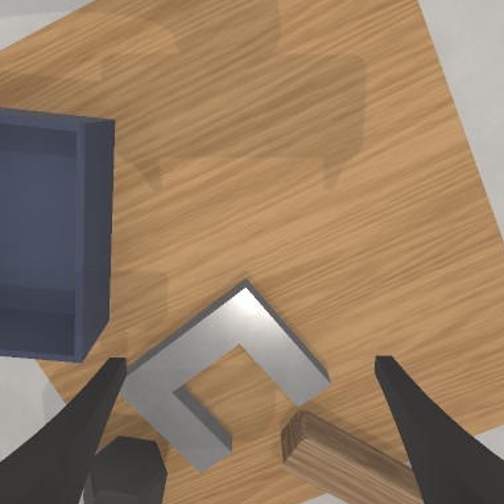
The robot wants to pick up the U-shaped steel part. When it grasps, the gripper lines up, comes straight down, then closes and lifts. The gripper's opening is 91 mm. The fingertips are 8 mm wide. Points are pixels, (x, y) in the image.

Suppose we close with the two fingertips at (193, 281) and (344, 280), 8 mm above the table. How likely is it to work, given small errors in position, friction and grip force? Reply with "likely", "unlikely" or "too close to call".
unlikely
